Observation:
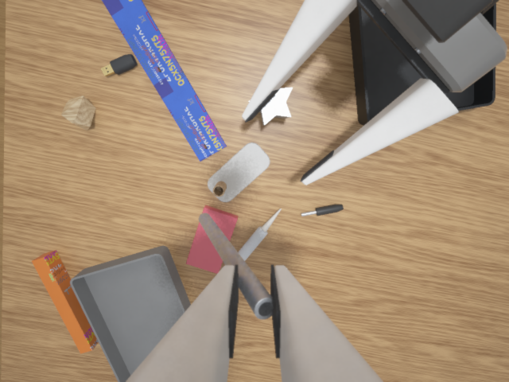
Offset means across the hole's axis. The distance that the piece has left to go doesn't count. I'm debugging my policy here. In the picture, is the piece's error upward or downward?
Downward

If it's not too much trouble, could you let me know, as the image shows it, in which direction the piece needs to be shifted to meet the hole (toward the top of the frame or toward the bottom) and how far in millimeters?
Toward the top of the frame, 2.8 mm

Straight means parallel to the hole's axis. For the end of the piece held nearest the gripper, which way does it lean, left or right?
right
